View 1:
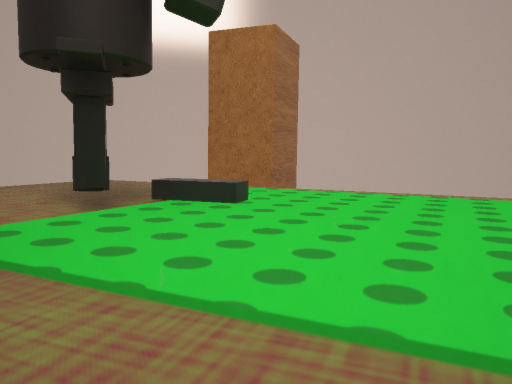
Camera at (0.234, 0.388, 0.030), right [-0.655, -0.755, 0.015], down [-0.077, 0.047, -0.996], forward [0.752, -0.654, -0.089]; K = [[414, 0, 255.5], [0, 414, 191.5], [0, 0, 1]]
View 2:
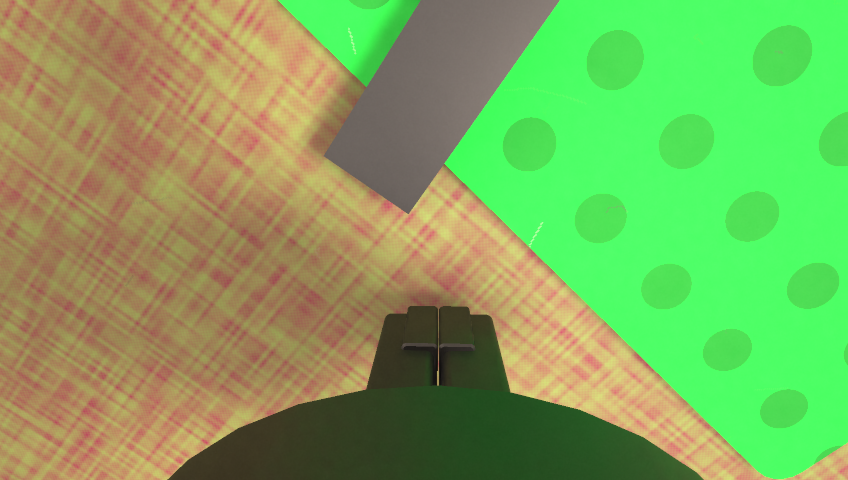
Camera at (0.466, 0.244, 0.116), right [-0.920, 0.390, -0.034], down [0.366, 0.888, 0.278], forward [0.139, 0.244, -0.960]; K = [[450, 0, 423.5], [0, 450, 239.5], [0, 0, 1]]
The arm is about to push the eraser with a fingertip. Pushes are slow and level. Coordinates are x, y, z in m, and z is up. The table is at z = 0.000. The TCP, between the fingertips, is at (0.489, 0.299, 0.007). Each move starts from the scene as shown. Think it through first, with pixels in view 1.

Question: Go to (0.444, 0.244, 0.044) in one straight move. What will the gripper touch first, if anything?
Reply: Path of the gripper's tip: (92, 189) to (209, 131)
Height above the table: 0.007 m to 0.044 m
Nothing is in the way.
Answer: Nothing

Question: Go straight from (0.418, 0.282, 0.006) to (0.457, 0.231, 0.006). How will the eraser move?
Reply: Center of mass: (200, 189)
Path: (176, 201) to (213, 191)
Looking along the push, its line passes 0.009 m right of the center of mass.
Pushing on the right turns it counterclockwise.
Answer: It slides, and turns counterclockwise by about 40° (seen from above).

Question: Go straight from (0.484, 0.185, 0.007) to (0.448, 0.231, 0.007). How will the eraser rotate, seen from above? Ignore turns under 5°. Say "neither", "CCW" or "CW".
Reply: Center of mass: (200, 189)
Path: (242, 183) to (221, 189)
Looking along the push, its line passes 0.016 m left of the center of mass.
Pushing on the left turns it clockwise.
Answer: CW

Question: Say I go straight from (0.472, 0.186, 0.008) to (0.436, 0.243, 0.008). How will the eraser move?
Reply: Center of mass: (200, 189)
Path: (251, 184) to (217, 191)
Looking along the push, its line passes 0.020 m left of the center of mass.
Pushing on the left turns it clockwise.
Answer: It slides, and turns clockwise by about 60° (seen from above).

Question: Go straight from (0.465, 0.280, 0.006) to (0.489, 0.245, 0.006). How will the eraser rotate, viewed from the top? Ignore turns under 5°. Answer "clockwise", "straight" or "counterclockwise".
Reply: Center of mass: (200, 189)
Path: (138, 193) to (170, 188)
Looking along the push, its line passes 0.026 m left of the center of mass.
Pushing on the left turns it clockwise.
Answer: clockwise

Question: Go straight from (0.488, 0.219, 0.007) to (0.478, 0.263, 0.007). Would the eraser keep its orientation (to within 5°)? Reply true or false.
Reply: Center of mass: (200, 189)
Path: (202, 185) to (154, 188)
Looking along the push, its line passes 0.020 m right of the center of mass.
Pushing on the right turns it counterclockwise.
Answer: false

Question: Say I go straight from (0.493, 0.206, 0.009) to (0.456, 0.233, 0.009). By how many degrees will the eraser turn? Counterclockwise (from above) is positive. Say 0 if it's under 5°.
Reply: Center of mass: (200, 189)
Path: (213, 182) to (212, 186)
Looking along the push, its line passes 0.008 m left of the center of mass.
Pushing on the left turns it clockwise.
Answer: -38

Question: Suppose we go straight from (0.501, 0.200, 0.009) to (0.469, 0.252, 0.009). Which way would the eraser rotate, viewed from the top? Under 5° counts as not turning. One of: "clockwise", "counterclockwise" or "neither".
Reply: Center of mass: (200, 189)
Path: (213, 181) to (176, 186)
Looking along the push, its line passes 0.013 m right of the center of mass.
Pushing on the right turns it counterclockwise.
Answer: counterclockwise
